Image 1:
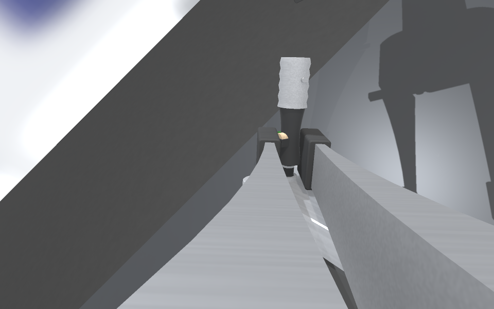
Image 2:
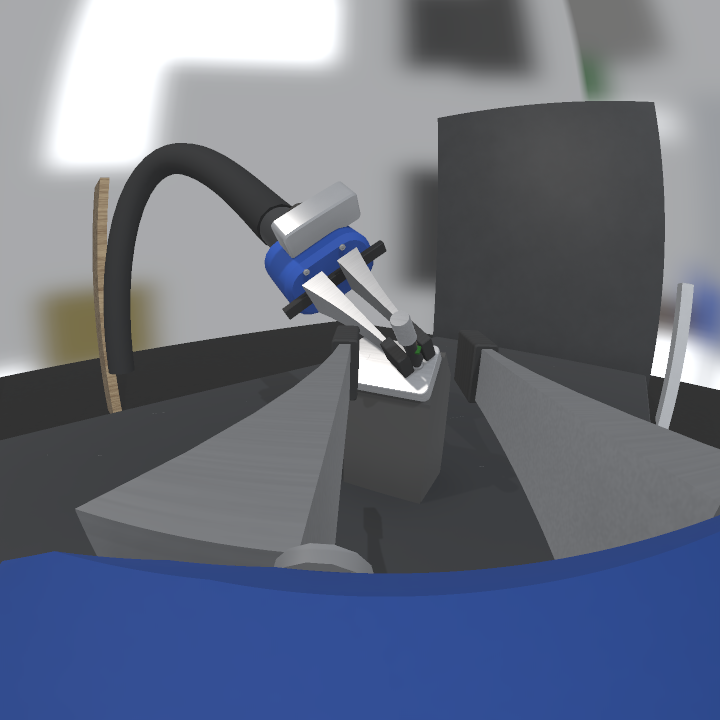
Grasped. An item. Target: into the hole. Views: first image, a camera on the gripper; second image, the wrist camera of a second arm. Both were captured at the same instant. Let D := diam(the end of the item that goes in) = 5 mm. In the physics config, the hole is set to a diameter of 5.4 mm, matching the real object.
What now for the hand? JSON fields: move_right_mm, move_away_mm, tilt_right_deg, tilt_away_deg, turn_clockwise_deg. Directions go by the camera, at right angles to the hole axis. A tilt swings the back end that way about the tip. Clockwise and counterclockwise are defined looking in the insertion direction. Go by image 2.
{"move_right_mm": 0.1, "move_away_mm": -0.1, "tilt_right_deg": 0, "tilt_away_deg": 0, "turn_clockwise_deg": 0}
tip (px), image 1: [287, 174]
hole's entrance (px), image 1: [287, 174]
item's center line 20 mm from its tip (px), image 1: [290, 127]
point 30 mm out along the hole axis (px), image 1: [291, 102]
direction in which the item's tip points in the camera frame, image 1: [-0.03, 0.96, 0.29]
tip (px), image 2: [416, 363]
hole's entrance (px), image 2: [417, 363]
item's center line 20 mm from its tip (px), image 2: [410, 345]
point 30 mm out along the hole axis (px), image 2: [406, 336]
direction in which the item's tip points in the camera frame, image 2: [0.32, 0.53, 0.78]
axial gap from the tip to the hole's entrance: 0 mm
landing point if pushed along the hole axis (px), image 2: [417, 363]
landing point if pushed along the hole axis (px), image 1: [287, 174]
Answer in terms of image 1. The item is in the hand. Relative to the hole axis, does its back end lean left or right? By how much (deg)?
0°
